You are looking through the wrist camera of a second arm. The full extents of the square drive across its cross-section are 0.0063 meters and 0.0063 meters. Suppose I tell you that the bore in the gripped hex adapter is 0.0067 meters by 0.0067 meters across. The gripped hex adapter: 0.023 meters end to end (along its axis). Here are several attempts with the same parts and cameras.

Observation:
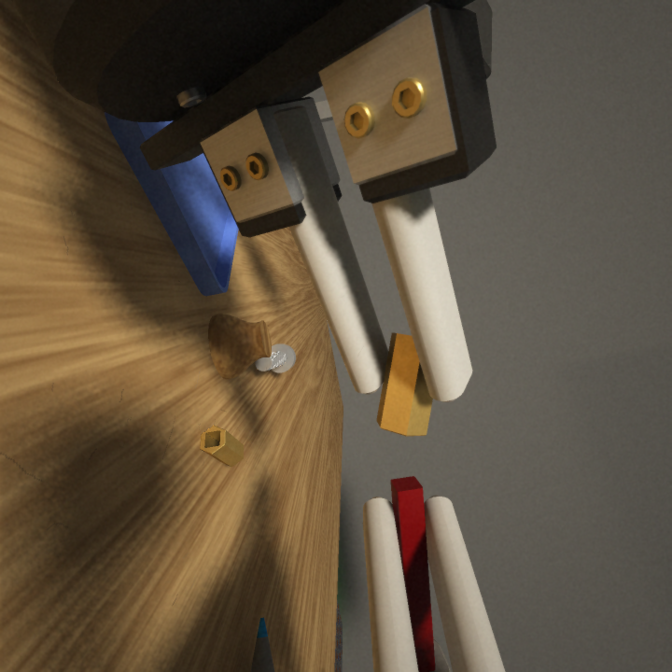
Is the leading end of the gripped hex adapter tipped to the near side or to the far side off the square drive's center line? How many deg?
near side, 5.5 degrees

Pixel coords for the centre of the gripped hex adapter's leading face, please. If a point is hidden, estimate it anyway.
[400, 428]

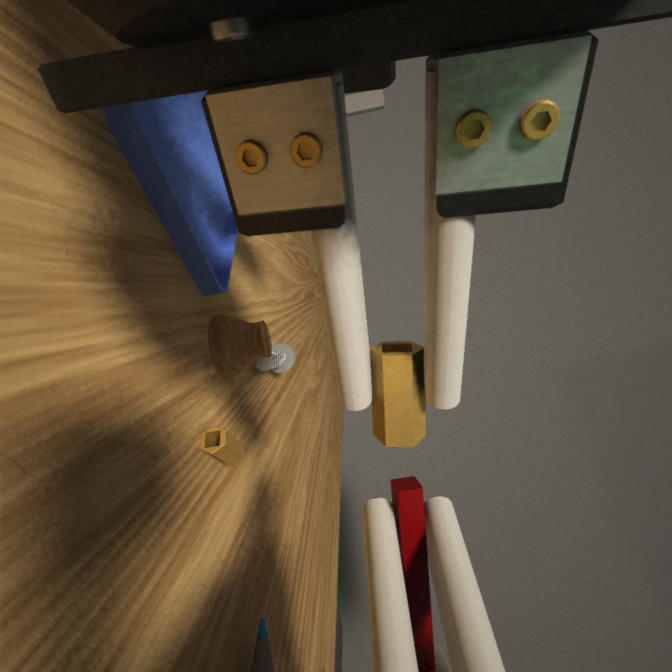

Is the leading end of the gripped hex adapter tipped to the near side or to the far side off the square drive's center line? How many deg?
far side, 9.4 degrees

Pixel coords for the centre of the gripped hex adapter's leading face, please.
[399, 436]

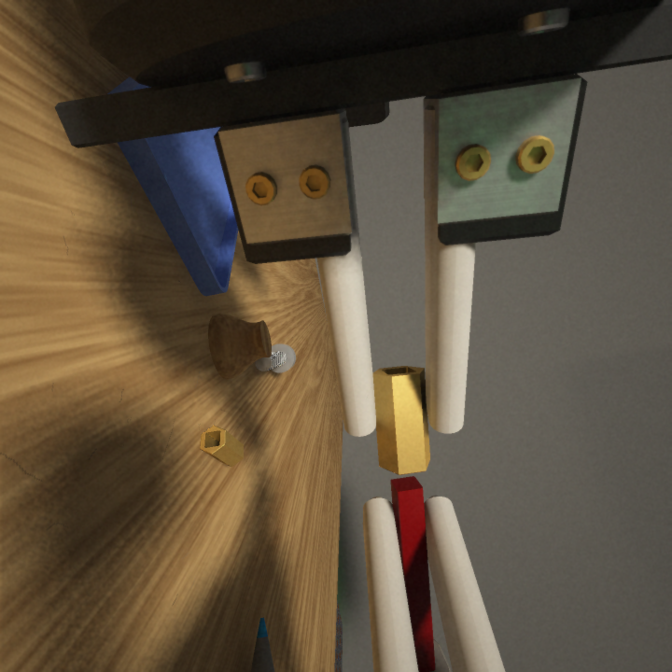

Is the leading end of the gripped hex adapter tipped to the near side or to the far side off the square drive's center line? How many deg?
far side, 0.1 degrees

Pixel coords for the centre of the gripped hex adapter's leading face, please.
[405, 463]

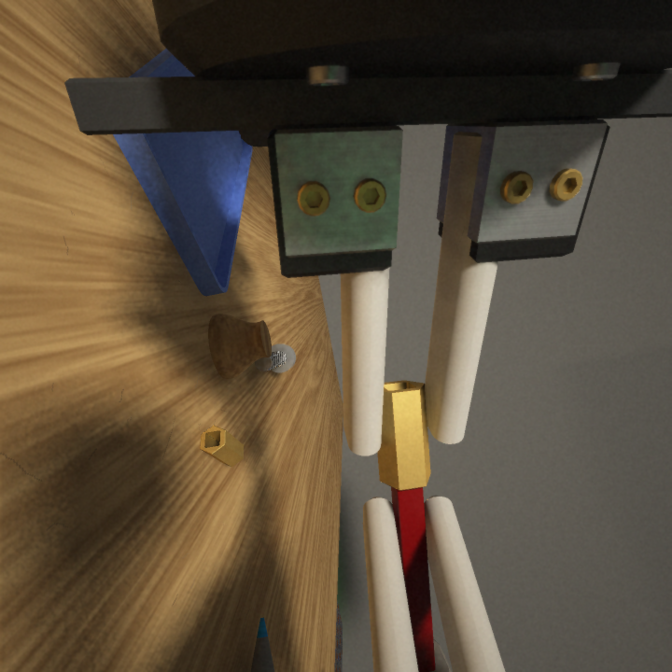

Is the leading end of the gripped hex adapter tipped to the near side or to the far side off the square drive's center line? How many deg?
0.0 degrees

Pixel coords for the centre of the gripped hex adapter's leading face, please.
[405, 478]

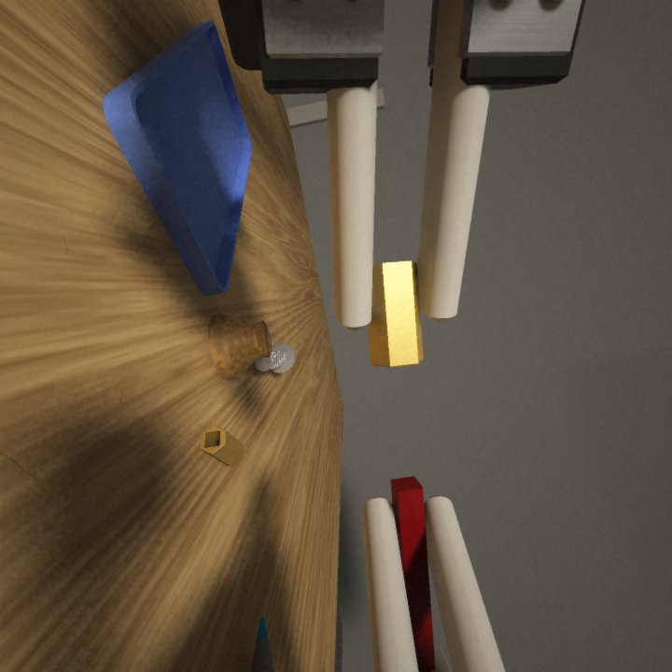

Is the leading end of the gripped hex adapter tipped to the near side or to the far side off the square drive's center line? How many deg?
0.0 degrees

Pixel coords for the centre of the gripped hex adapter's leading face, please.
[397, 362]

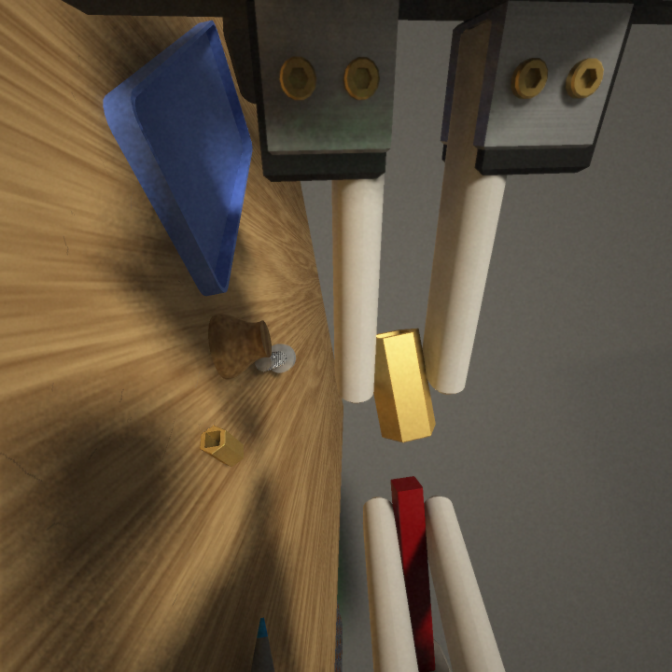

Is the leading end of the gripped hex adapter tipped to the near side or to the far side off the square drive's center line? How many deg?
far side, 1.1 degrees

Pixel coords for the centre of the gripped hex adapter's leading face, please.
[409, 431]

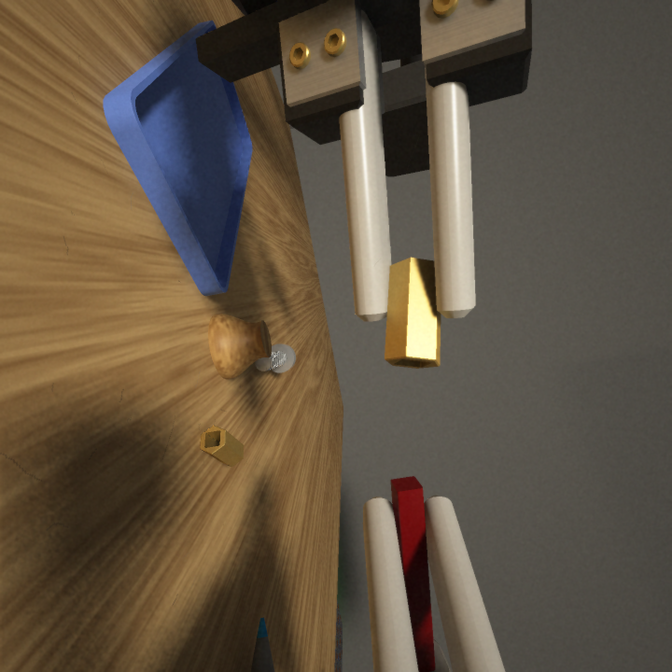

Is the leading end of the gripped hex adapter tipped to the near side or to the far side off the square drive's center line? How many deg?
near side, 21.0 degrees

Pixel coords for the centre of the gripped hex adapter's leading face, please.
[412, 363]

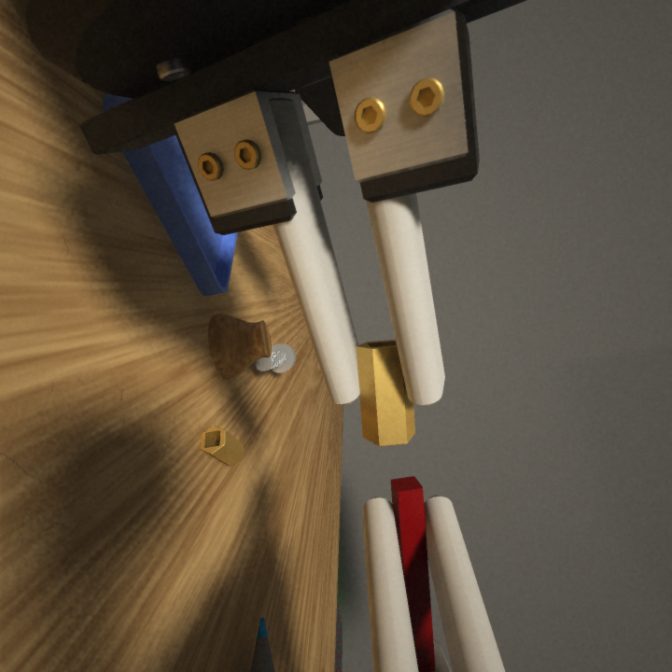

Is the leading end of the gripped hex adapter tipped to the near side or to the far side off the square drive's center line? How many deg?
far side, 2.3 degrees

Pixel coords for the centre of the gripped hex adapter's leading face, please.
[389, 436]
